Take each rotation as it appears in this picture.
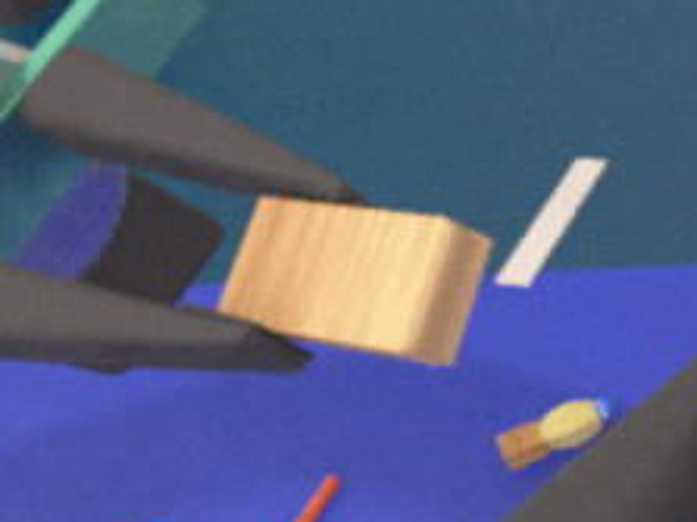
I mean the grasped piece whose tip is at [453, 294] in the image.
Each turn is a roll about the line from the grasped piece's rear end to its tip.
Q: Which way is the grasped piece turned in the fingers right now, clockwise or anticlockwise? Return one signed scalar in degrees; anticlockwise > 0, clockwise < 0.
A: 11
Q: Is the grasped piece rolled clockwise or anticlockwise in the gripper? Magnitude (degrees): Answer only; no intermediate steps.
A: Anticlockwise, 11 degrees
